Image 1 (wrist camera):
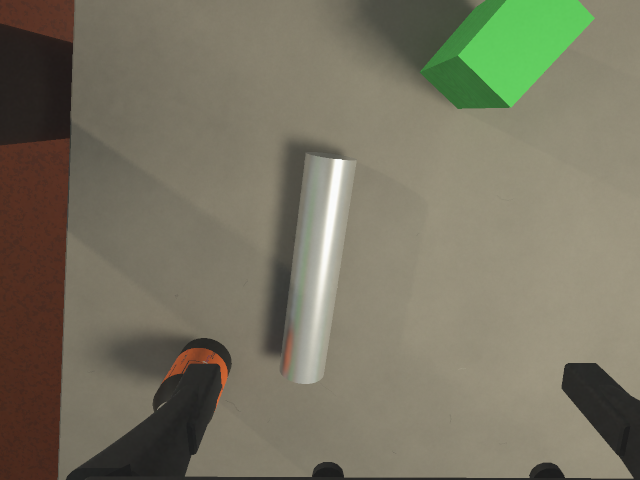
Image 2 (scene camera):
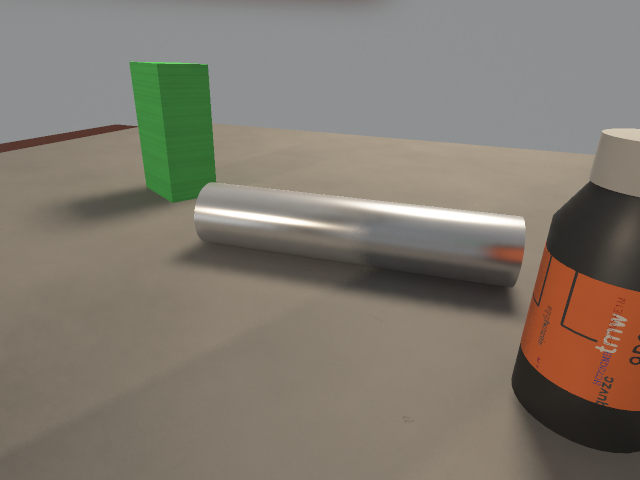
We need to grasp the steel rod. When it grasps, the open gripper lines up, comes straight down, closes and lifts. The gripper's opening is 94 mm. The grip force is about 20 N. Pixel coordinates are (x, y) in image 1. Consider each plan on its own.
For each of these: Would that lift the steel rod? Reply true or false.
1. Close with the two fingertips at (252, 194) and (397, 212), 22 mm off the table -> false
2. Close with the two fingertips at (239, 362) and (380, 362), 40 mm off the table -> false
